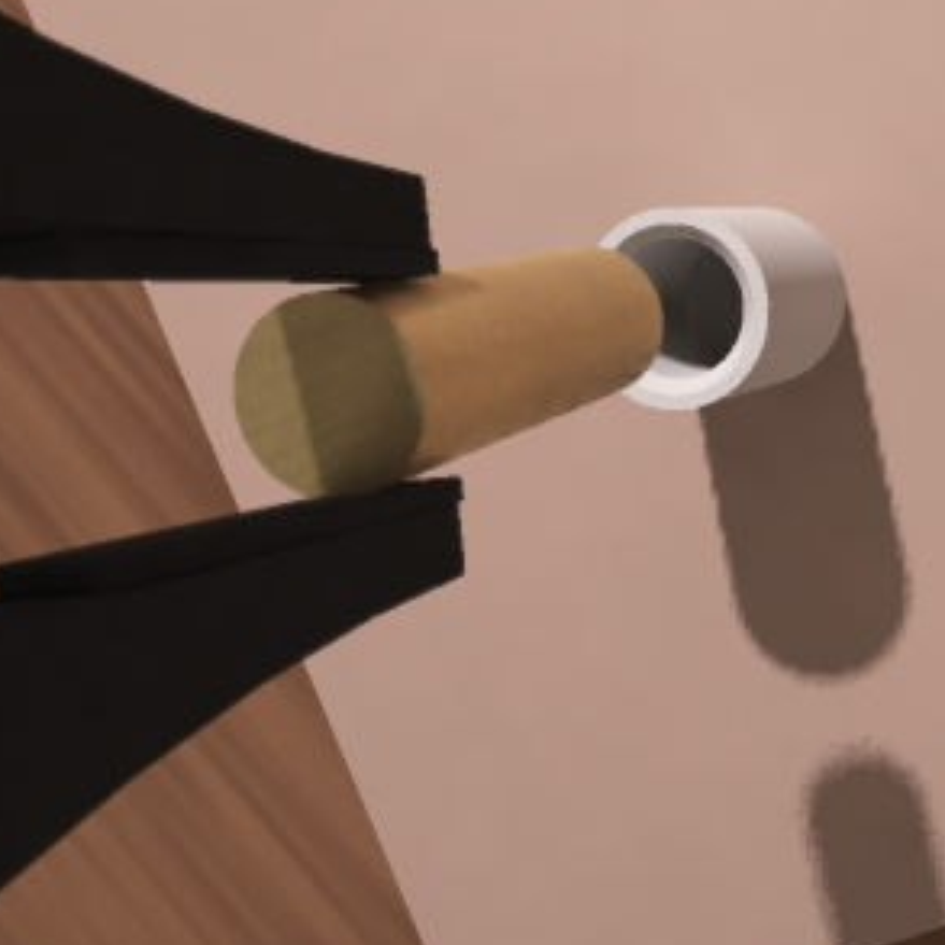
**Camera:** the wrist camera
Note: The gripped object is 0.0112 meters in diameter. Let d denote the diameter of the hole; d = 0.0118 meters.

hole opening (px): x=671, y=309
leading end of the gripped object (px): x=591, y=321
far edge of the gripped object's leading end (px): x=521, y=331
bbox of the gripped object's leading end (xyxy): [520, 246, 662, 396]
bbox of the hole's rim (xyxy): [605, 238, 739, 380]
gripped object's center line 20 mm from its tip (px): x=482, y=352
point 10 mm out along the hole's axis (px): x=626, y=316
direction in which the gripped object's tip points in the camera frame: [0.23, -0.14, 0.96]
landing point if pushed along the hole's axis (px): x=671, y=309
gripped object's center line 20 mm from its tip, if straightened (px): x=467, y=339
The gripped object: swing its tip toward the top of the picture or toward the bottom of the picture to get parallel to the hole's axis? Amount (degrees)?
down, 3 deg
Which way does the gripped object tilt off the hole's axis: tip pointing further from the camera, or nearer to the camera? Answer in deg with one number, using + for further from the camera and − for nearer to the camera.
+3
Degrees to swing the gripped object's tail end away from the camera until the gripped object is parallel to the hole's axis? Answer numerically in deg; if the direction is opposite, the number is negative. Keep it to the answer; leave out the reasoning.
+3
